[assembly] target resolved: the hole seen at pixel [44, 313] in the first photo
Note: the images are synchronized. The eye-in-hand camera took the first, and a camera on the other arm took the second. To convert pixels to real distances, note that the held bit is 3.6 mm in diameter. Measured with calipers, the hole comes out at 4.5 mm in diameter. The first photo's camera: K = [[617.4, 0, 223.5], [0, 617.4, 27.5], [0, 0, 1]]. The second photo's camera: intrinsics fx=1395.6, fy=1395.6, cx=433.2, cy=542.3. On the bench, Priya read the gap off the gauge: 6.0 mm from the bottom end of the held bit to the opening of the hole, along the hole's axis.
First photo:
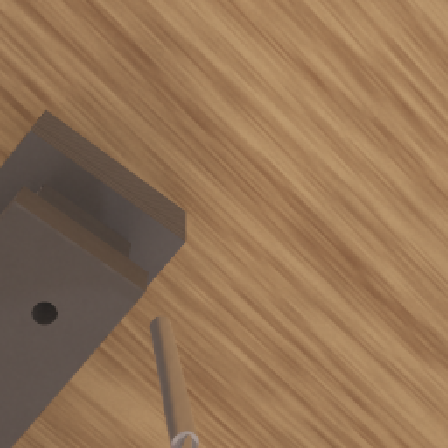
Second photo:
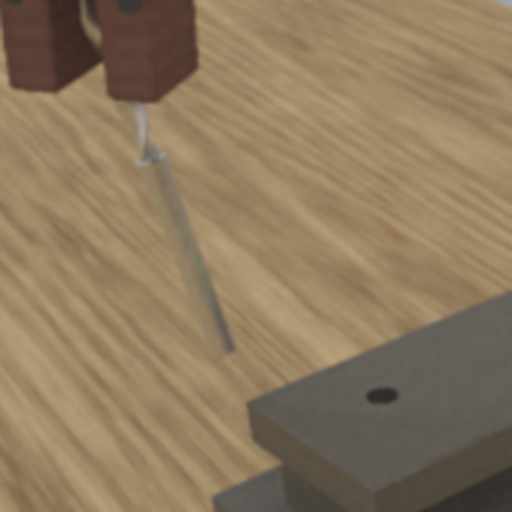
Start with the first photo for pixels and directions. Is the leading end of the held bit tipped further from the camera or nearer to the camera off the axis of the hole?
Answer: Further
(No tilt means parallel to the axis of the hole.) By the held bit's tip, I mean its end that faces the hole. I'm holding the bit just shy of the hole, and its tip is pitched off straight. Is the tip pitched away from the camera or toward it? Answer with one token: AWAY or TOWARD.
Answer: AWAY
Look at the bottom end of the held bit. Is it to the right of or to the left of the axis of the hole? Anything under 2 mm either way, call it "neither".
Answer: Right
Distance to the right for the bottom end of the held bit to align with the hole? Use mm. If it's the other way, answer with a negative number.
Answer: -19.9
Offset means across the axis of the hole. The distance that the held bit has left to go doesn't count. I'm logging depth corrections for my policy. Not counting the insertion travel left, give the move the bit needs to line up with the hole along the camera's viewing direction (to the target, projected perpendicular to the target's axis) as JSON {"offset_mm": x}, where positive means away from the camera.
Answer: {"offset_mm": 5.8}
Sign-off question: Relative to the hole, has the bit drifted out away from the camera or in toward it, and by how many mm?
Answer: In toward the camera, 5.8 mm
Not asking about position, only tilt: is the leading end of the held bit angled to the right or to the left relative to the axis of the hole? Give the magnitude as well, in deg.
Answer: 7 deg left
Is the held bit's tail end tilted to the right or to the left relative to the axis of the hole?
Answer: Right
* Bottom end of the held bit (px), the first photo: (160, 324)
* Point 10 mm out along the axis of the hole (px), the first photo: (30, 352)
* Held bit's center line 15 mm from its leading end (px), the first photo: (171, 380)
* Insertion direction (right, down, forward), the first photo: [-0.06, -0.18, 0.98]
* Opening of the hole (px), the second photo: (382, 395)
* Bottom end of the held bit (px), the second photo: (224, 351)
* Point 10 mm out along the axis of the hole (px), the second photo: (377, 328)
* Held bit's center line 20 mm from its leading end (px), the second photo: (173, 217)
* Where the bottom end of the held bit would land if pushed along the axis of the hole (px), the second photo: (230, 390)
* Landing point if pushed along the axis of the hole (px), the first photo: (161, 302)
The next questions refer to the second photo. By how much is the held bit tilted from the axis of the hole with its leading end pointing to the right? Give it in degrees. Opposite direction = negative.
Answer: 11
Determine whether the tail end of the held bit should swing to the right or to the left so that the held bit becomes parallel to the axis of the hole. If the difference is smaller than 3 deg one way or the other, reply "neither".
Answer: Right
